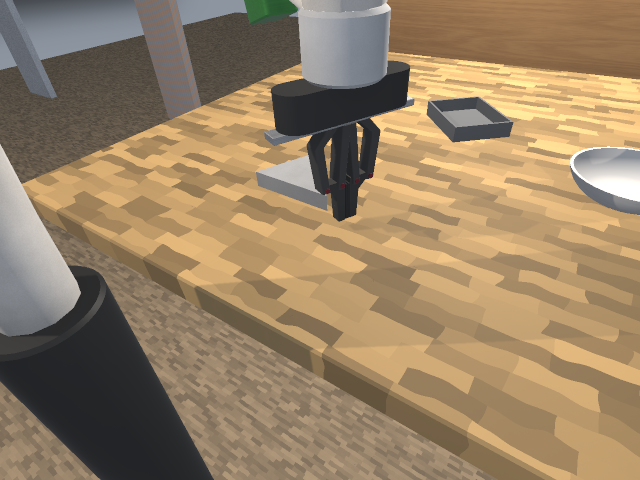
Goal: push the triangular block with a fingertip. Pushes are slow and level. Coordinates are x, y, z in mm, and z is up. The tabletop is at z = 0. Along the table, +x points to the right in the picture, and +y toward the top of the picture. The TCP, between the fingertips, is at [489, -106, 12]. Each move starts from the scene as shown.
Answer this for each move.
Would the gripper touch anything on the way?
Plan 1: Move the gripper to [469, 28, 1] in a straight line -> Yes
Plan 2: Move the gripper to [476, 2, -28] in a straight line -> Yes
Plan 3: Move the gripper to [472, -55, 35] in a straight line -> No
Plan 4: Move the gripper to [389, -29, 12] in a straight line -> Yes
